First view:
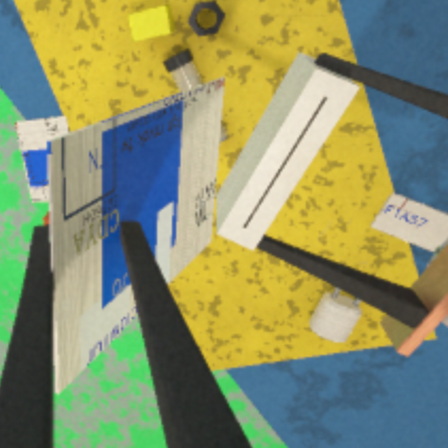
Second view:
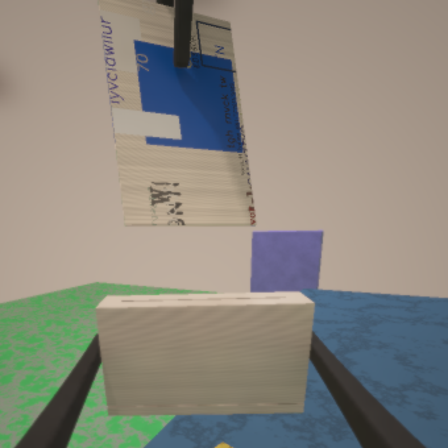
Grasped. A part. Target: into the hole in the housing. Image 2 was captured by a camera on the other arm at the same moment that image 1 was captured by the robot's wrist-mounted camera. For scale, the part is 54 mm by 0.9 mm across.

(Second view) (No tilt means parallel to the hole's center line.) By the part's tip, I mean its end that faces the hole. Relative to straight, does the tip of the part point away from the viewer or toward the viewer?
toward

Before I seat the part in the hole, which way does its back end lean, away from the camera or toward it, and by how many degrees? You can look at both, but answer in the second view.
Away from the camera, by 20 degrees.

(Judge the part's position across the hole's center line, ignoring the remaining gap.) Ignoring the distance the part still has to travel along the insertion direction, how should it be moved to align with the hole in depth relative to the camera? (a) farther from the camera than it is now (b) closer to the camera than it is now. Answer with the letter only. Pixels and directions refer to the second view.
b

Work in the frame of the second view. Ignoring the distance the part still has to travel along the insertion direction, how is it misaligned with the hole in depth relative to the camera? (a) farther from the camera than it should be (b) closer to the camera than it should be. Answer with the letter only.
a

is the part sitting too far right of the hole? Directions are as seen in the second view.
no

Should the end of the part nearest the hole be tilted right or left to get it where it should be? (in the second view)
left

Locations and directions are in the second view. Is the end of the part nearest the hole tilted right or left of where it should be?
right

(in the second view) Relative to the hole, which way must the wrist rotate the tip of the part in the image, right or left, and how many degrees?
Left, 6 degrees
